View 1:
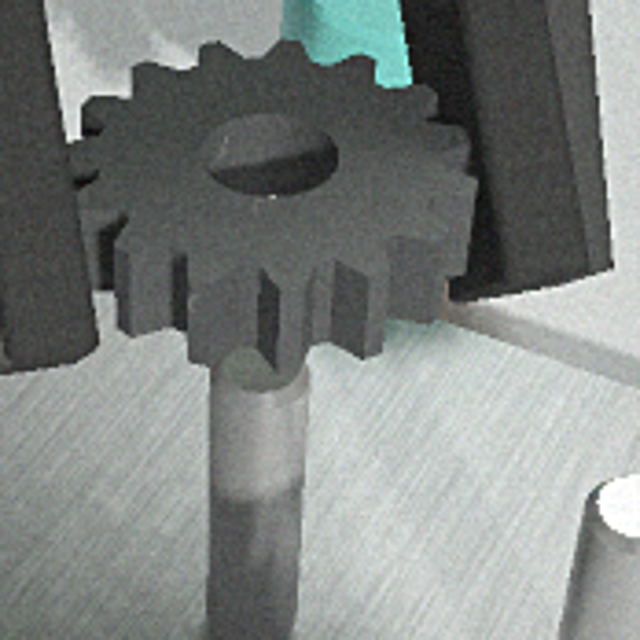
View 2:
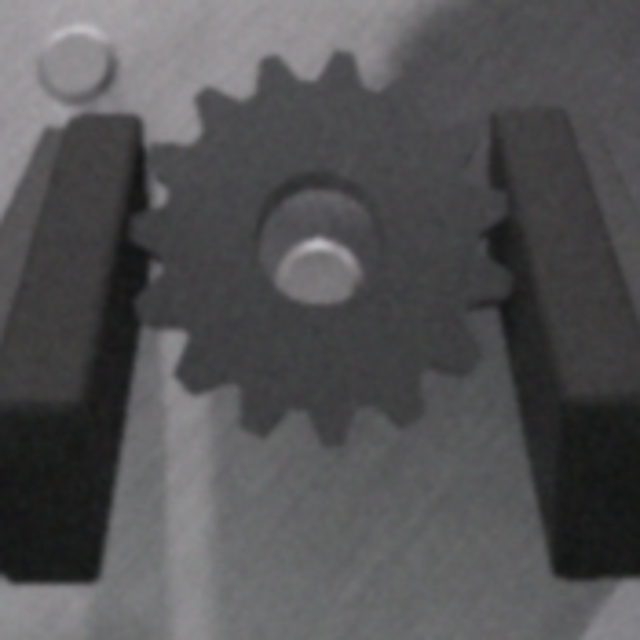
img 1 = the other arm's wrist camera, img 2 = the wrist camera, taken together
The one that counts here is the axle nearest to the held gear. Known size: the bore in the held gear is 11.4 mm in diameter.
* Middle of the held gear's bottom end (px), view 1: (266, 237)
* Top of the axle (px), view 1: (260, 366)
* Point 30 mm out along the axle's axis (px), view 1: (269, 90)
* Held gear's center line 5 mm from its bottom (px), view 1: (268, 190)
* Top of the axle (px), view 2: (319, 284)
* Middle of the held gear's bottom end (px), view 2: (320, 250)
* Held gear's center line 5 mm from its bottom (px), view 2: (319, 242)
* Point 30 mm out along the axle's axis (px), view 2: (317, 237)
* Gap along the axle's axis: 16 mm
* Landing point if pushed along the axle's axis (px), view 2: (320, 273)
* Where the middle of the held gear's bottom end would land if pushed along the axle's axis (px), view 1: (261, 373)
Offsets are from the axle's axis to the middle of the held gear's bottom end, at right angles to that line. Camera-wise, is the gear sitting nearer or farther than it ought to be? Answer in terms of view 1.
nearer
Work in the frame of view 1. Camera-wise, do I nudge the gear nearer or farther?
farther
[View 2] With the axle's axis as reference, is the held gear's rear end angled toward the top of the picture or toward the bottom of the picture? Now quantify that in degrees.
0°
